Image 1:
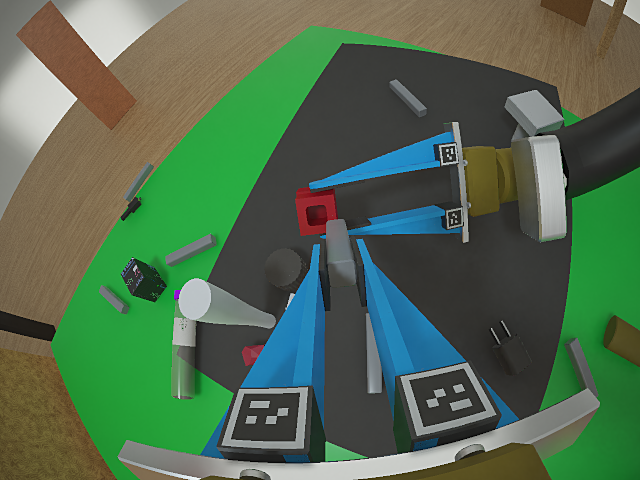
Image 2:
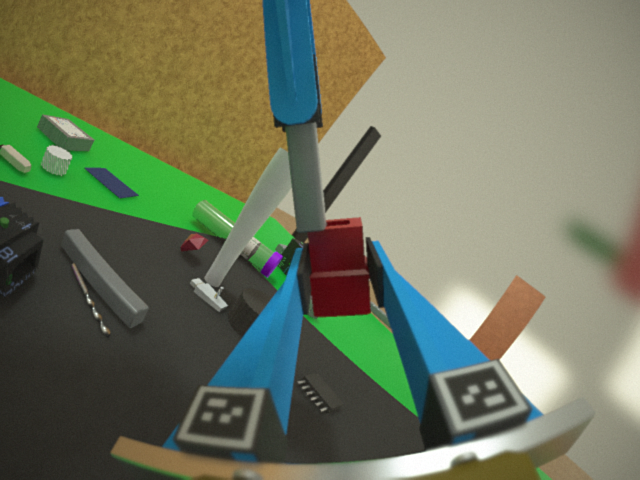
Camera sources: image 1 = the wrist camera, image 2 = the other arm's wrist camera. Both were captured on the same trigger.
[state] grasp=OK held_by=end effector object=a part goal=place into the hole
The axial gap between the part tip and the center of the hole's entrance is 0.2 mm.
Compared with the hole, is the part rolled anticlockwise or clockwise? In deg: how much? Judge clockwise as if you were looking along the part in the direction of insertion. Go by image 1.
0.3° anticlockwise
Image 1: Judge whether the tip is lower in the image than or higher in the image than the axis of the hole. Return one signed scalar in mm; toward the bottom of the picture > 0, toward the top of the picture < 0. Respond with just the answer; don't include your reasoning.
9.0
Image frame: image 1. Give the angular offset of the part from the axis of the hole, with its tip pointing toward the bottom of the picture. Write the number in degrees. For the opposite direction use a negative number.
0.0
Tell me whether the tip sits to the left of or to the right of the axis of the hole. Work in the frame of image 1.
right
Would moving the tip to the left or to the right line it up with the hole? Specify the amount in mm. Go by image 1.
13.4 mm left
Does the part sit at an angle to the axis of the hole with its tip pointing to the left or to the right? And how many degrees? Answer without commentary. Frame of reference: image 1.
0.0°
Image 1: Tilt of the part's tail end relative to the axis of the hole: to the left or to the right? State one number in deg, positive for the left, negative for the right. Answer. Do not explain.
0.0
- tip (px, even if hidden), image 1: x=336, y=228
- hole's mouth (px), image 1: x=316, y=215
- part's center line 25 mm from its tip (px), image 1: x=337, y=239
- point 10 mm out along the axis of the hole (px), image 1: x=316, y=219
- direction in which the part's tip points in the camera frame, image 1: [0.01, -0.31, 0.95]
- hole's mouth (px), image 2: x=336, y=223
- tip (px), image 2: x=312, y=229
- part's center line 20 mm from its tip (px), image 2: x=307, y=186
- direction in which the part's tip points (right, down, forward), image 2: [0.10, 0.97, 0.23]
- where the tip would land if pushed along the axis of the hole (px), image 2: x=312, y=229
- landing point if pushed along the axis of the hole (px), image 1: x=336, y=228
